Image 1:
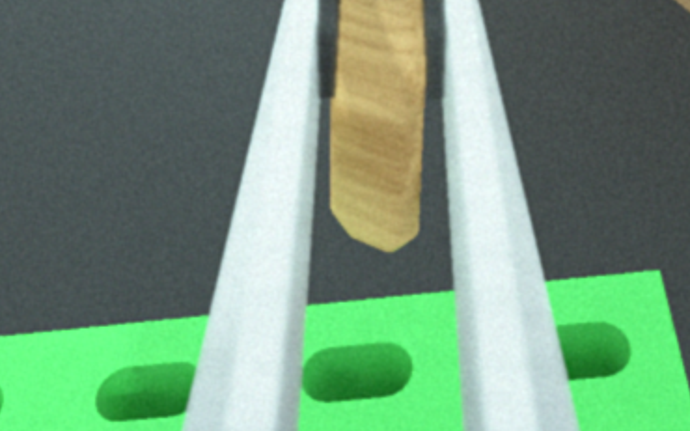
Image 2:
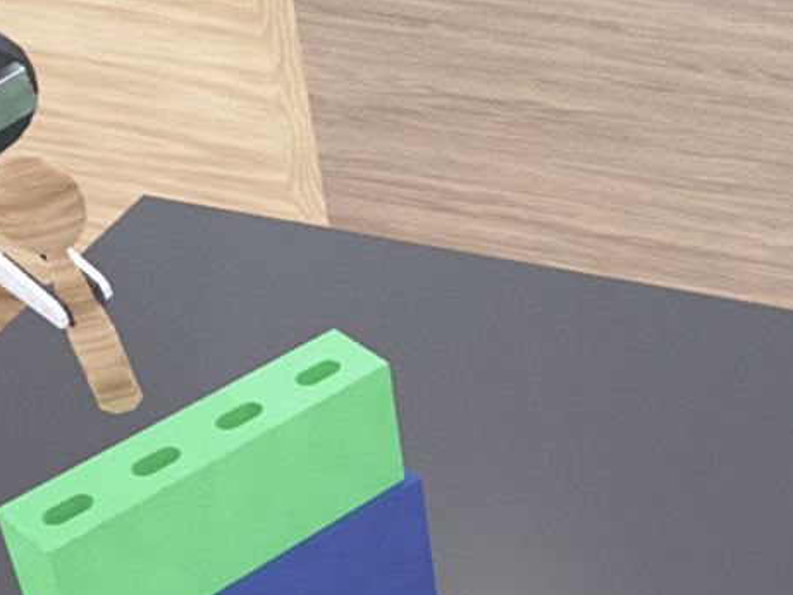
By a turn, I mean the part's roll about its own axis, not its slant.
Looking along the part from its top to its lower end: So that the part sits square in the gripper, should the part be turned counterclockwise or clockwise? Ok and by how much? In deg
Counterclockwise, 29°

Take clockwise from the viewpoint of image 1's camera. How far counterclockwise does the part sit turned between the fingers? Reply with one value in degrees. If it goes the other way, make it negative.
-29

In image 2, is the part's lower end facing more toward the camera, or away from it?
Away
